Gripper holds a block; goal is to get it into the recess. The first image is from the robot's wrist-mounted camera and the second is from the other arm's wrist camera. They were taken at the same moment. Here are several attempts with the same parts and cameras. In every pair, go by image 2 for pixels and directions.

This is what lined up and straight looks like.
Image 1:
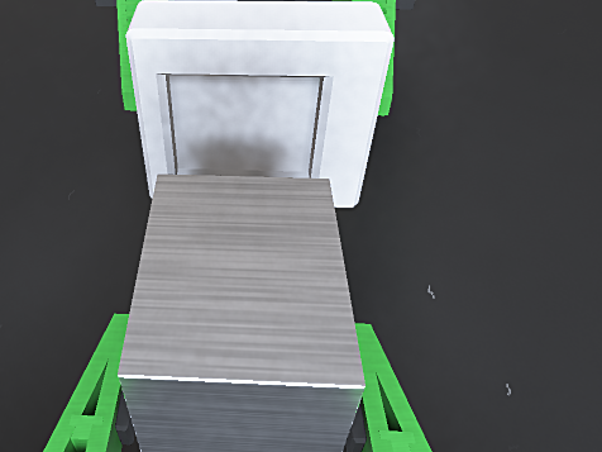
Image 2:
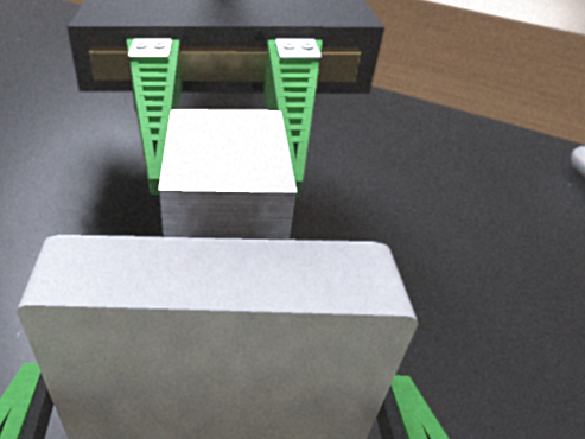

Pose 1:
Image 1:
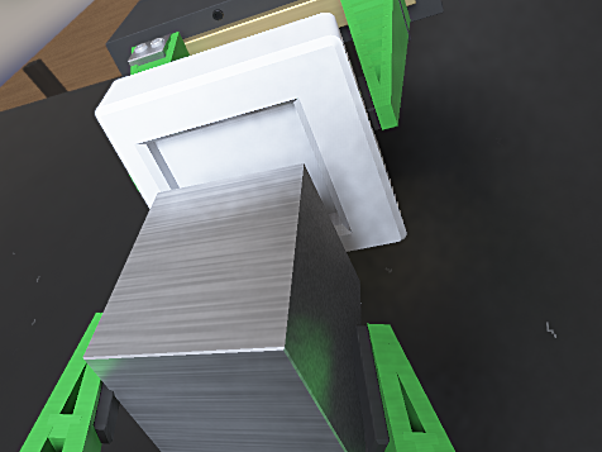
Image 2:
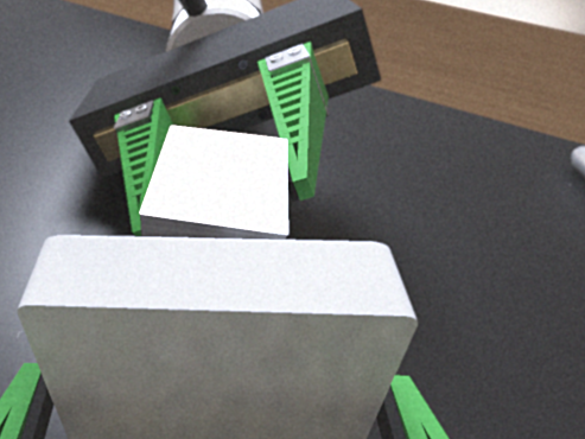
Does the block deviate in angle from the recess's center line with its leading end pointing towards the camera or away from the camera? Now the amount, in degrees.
Towards, 1 degree
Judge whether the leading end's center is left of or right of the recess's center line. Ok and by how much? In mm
Left, 4.7 mm
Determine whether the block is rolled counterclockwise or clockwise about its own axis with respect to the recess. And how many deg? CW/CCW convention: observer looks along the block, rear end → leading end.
Counterclockwise, 2 degrees
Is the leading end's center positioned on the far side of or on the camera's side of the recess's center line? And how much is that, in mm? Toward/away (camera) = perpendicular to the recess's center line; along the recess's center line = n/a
Camera's side, 0.2 mm
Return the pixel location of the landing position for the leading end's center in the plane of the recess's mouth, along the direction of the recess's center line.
x=207, y=334
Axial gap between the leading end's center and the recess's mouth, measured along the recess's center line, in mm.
17.0 mm

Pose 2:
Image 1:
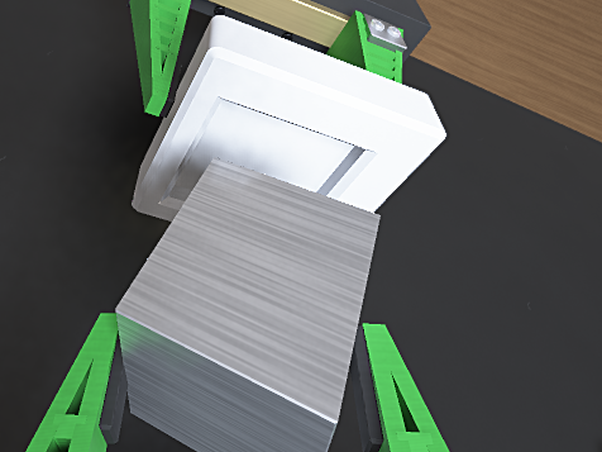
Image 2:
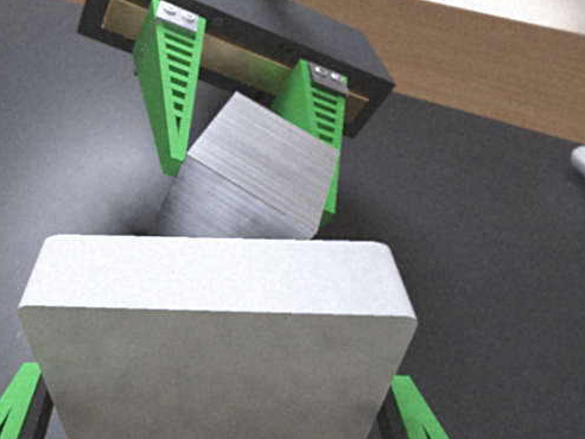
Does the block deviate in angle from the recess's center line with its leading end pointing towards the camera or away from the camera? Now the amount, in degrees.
Towards, 6 degrees
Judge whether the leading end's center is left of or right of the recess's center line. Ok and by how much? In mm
Left, 1.2 mm
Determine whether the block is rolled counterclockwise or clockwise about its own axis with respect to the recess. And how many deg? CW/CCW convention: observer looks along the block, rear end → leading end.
Counterclockwise, 22 degrees
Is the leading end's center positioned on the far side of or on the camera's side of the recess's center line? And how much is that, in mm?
Camera's side, 7.8 mm
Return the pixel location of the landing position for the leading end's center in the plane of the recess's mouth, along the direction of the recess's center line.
x=222, y=315
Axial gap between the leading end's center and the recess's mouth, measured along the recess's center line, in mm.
22.3 mm

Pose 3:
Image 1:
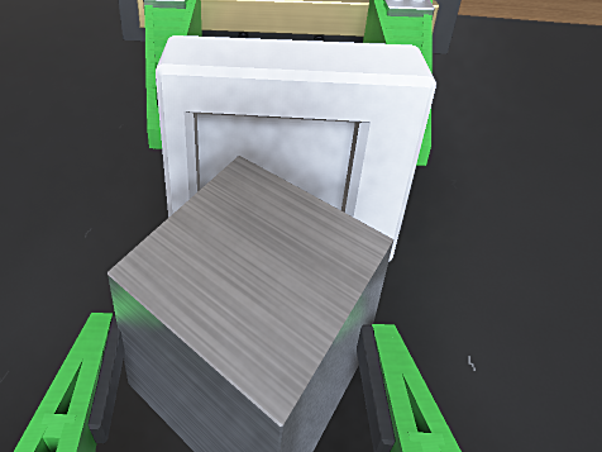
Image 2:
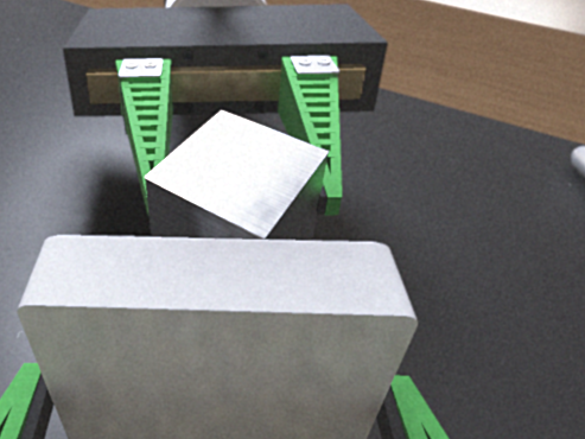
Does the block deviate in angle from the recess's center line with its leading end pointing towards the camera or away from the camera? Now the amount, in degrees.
0 degrees
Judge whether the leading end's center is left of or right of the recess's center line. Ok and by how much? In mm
Left, 7.1 mm
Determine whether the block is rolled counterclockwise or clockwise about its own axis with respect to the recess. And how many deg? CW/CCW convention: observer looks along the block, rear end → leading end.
0 degrees
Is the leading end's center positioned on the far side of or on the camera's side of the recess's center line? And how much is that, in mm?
Camera's side, 2.0 mm
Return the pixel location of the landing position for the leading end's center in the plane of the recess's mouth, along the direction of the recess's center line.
x=197, y=329
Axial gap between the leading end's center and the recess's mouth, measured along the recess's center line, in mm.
21.4 mm

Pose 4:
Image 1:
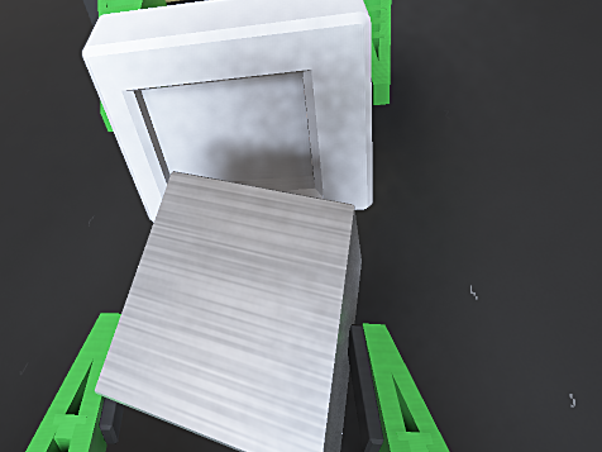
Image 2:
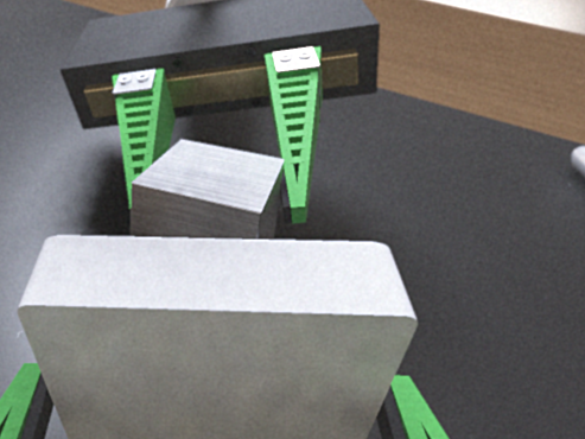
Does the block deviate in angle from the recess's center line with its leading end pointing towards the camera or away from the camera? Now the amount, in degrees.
Towards, 18 degrees
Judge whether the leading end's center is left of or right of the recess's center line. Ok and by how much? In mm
Left, 10.3 mm
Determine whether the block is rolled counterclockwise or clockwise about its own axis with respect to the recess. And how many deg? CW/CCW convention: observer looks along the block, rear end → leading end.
Counterclockwise, 2 degrees
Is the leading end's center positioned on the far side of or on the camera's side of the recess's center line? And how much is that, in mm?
Far side, 0.1 mm
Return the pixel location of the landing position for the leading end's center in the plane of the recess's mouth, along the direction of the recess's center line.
x=183, y=333
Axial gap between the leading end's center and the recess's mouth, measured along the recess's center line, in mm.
21.8 mm
